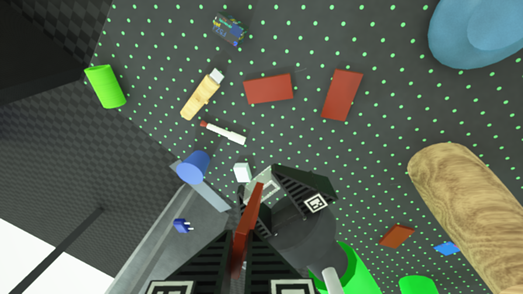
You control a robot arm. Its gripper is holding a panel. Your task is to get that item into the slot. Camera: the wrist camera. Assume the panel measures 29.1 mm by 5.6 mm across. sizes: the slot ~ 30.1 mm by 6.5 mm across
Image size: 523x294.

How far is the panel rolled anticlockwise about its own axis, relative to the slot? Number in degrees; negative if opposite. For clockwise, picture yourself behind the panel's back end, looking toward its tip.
38

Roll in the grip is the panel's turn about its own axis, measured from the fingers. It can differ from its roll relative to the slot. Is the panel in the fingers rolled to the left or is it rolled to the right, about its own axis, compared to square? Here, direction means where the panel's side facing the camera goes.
Right

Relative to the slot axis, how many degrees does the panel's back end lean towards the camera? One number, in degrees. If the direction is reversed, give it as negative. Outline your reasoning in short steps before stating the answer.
Tip at [257, 199]
50 mm back along its center line: [240, 246]
If it were straight, that would be at [255, 259]
The difference has a component of 10.4 px nearer to the camera
At about 1.26 px/mm, that's 10.4 / 1.26 = 8.3 mm
Its back end leans asin(8.3 / 50) = 10° that way, so its tip points further from the camera
Answer: 10

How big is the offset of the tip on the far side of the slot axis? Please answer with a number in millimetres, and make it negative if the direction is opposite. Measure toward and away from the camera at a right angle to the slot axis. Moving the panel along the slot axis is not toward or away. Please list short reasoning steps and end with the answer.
Tip at [257, 199], slot at [261, 195]
Gap along the axis ≈ 22.1 mm
Pushed straight in, it lands at [257, 182]
Its miss has a component of 13.0 px nearer to the camera
Scale that way ≈ 0.93 px/mm
Offset = 13.0 / 0.93 = 14.0 mm
Answer: -14.0

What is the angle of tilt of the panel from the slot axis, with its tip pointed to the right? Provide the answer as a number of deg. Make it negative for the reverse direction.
9

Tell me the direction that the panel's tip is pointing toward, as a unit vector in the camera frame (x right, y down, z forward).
[0.16, -0.26, 0.95]
